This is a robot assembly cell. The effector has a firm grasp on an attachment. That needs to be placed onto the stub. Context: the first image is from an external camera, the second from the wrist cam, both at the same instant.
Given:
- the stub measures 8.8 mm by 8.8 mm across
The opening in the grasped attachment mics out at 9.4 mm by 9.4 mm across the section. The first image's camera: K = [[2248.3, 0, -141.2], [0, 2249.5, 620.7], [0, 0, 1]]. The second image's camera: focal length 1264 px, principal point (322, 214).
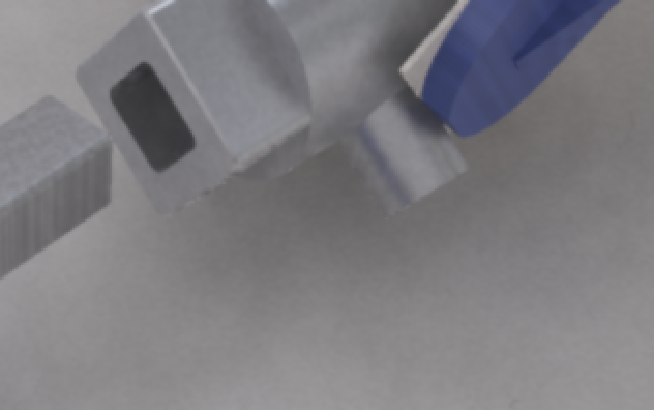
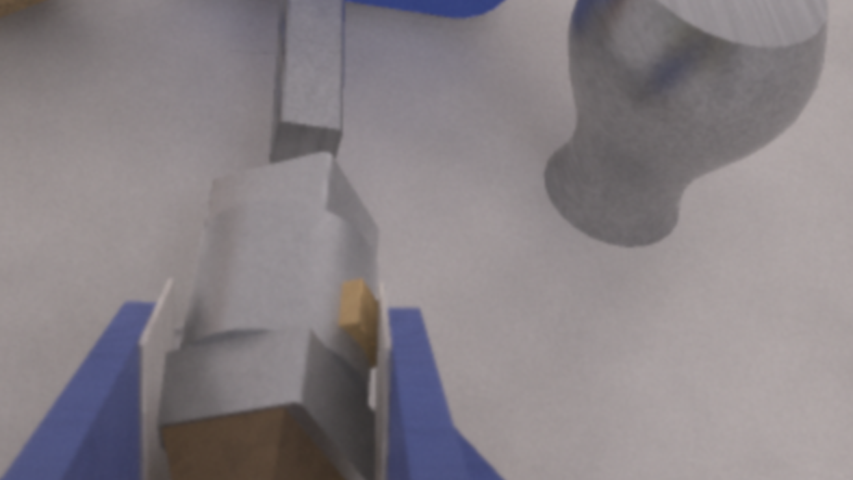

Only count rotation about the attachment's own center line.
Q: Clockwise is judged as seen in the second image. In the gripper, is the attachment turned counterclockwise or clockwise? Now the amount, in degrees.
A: Counterclockwise, 25 degrees
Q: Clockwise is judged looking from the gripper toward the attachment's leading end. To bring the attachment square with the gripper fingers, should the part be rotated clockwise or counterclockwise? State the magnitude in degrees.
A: Clockwise, 25 degrees
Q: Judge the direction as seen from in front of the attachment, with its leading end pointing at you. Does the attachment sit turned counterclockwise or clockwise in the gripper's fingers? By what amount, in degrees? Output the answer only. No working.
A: Clockwise, 25 degrees
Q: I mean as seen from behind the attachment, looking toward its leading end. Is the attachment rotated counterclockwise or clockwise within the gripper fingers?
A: Counterclockwise
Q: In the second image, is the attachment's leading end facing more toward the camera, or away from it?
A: Away
